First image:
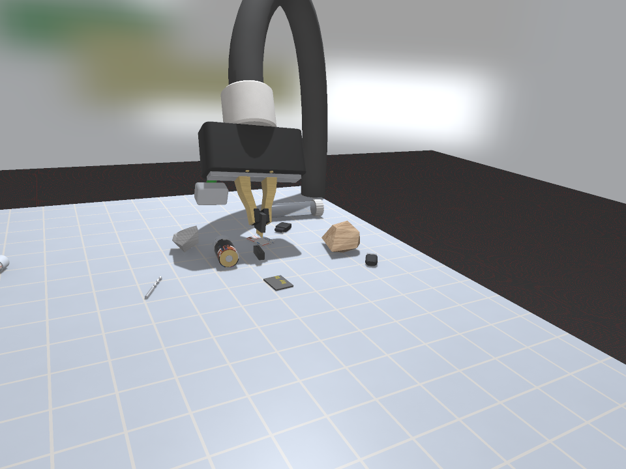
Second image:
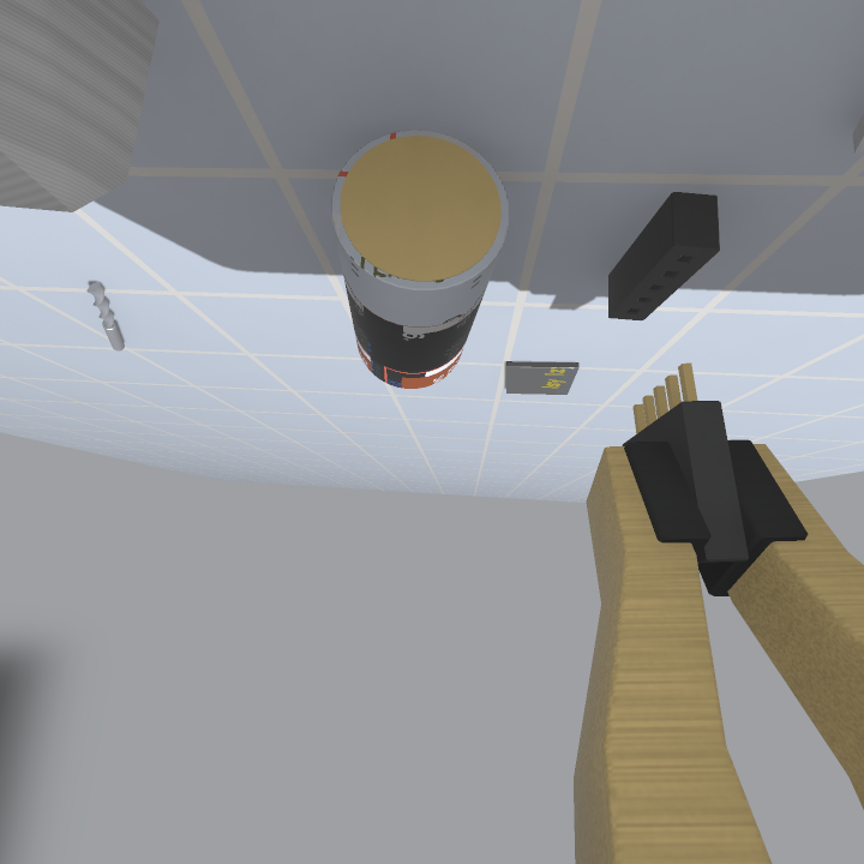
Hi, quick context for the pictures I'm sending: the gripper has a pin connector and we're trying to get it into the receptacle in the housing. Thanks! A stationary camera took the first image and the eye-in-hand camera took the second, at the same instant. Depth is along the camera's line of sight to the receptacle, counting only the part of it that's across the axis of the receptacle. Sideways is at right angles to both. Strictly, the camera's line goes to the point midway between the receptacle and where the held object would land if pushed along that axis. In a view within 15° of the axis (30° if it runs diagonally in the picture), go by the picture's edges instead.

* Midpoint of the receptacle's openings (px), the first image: (259, 249)
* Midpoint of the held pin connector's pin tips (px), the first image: (259, 235)
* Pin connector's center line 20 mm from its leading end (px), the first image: (260, 221)
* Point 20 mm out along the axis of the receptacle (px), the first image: (259, 235)
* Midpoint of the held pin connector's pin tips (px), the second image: (658, 387)
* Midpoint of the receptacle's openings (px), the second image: (656, 288)
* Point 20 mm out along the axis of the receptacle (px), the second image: (658, 387)
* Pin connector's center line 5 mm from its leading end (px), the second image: (662, 412)
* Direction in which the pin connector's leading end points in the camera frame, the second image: [-0.02, -0.96, 0.27]
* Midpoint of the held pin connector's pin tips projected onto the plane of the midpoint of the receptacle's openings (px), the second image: (656, 288)
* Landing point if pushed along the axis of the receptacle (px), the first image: (259, 249)

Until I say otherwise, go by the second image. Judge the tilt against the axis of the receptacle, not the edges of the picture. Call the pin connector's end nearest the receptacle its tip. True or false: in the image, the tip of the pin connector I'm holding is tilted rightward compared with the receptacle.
False

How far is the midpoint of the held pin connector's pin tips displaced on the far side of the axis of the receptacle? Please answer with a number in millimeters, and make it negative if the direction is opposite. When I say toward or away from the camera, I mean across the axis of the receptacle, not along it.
0.1

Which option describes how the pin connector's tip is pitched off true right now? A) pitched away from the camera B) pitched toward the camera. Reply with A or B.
A

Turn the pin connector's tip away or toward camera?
toward

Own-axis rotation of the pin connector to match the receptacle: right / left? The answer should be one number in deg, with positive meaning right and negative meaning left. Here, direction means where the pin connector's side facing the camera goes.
4

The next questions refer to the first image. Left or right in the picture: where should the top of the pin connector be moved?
Left

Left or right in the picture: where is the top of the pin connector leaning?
Right
